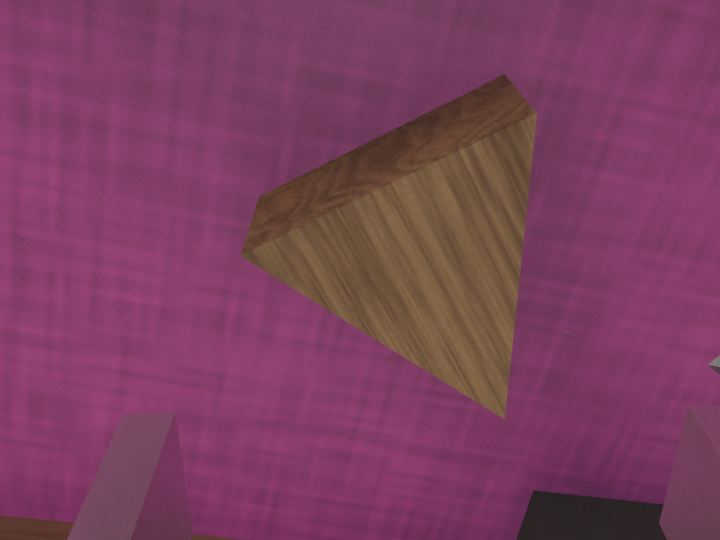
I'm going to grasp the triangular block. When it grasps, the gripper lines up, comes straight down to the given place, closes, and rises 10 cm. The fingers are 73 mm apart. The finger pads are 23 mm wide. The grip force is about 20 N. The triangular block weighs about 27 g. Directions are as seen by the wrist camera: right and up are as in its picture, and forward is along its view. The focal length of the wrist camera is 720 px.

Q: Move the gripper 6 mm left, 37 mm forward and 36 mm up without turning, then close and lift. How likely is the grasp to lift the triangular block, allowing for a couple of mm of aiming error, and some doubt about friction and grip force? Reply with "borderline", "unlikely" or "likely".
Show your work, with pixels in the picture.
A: Open fingertips: [199, 243] and [559, 238]
Their height above the table: 11 mm
Way in: clear.
The fingers overlap it by 17 mm from their tips.
Width at the pads: 49 mm
Once gripped, the pads press on it head-on.
Weight: about 27 g
Center of mass: [420, 240], 7 mm horizontally from the middle of where it's gripped
The pads can hold that.
Answer: likely

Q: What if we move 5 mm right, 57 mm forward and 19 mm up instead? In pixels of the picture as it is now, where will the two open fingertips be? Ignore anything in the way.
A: [265, 318] and [583, 314]

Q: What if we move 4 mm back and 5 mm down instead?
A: [178, 512] and [682, 505]

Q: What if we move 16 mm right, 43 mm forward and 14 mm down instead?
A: [309, 477] and [656, 472]

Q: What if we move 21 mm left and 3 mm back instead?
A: [37, 475] and [536, 468]
